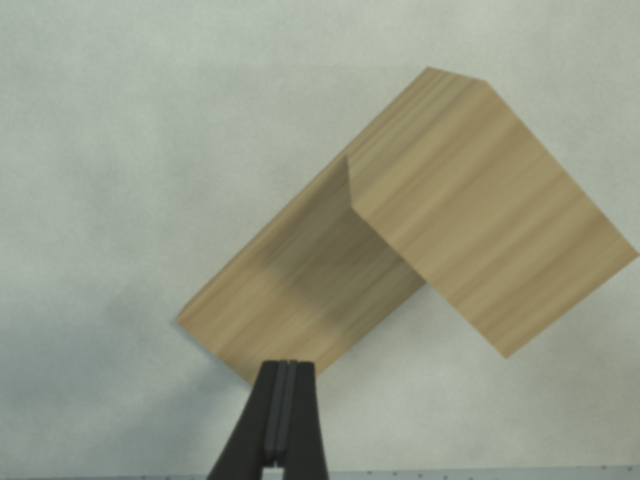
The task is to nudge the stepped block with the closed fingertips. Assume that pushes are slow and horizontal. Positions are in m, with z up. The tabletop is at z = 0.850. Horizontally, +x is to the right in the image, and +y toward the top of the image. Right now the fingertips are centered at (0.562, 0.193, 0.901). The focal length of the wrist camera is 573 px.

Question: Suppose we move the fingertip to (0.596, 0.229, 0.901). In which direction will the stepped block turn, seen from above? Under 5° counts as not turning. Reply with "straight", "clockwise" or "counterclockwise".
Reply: straight

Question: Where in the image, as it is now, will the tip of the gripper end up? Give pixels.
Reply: (432, 233)
